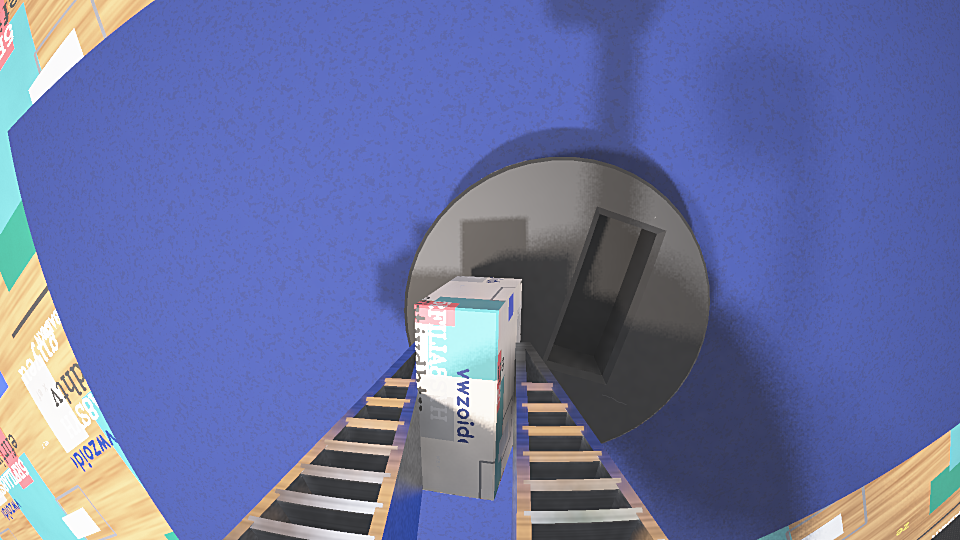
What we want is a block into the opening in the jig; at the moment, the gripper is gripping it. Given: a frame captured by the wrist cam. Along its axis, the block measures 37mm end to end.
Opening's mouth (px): (603, 300)
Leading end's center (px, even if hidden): (488, 357)
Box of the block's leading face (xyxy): [459, 277, 520, 431]
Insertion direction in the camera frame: [0.06, -0.21, 0.98]
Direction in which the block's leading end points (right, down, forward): [0.23, -0.16, 0.96]
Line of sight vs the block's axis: 23 deg
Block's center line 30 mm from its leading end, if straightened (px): (483, 405)
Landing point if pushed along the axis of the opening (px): (489, 345)
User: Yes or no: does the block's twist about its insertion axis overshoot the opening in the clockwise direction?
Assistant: No
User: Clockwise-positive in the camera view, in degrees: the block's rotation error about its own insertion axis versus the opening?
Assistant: -17°
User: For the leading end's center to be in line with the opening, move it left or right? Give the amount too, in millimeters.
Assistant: Right, 38.5 mm
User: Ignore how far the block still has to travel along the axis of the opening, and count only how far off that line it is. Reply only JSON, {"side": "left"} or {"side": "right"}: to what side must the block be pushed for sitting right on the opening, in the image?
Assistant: {"side": "right"}
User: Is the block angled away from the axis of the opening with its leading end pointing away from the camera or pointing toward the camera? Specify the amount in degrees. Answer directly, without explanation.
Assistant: Away, 5 deg
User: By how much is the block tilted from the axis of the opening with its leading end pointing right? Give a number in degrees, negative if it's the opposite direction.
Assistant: 9
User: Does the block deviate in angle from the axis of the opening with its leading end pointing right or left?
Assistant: Right
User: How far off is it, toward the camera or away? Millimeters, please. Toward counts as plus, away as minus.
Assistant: -5.8 mm
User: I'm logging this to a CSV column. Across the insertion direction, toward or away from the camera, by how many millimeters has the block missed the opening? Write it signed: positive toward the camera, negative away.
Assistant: -5.8
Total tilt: 10 deg
